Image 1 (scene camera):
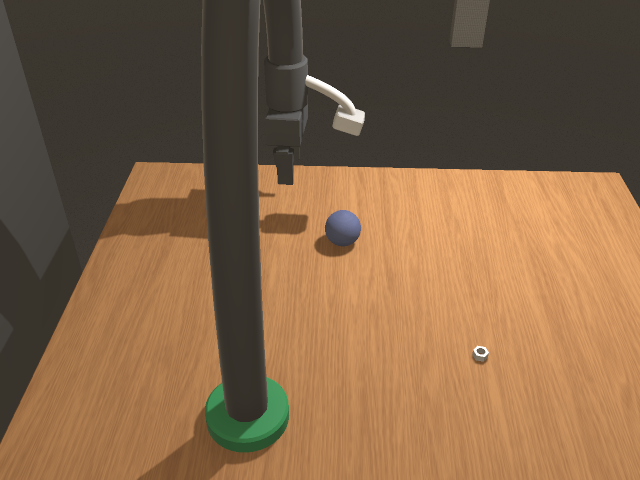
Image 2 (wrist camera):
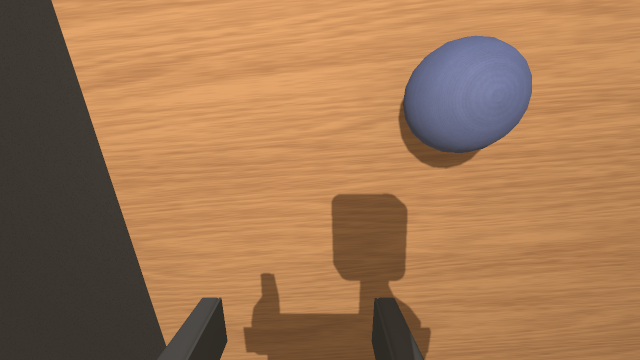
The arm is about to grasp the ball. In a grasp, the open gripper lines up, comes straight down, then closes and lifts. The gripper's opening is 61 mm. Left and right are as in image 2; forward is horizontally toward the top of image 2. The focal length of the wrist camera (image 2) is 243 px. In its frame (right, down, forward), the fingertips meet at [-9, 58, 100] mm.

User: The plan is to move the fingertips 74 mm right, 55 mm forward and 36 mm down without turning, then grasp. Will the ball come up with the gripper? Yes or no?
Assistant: No

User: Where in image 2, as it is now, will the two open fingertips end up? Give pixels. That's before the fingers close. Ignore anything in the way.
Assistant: [391, 170] and [517, 170]

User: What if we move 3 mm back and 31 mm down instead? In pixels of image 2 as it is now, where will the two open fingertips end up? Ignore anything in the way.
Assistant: [247, 275] and [360, 275]
